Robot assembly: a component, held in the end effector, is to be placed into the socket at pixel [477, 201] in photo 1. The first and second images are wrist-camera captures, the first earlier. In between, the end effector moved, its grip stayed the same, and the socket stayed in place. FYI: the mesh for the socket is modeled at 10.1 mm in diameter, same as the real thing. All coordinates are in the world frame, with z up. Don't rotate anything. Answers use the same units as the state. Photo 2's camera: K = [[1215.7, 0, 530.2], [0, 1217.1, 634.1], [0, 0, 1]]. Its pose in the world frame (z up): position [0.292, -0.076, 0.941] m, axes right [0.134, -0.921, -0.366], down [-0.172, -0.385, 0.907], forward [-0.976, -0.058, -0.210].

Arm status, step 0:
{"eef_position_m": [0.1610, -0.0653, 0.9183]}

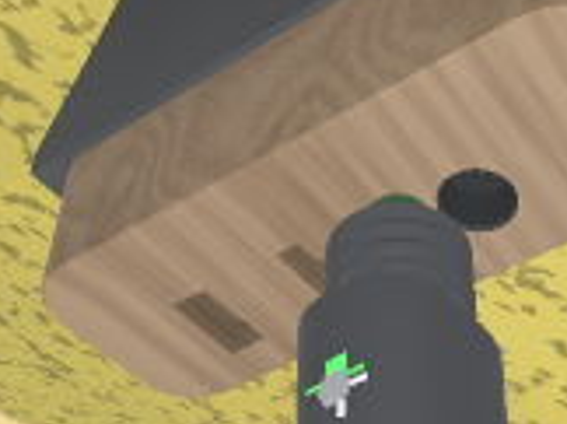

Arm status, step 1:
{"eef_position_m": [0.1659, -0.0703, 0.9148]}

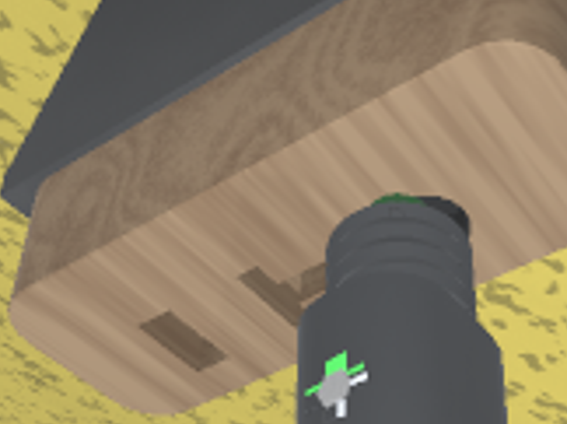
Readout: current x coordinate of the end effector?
0.1659
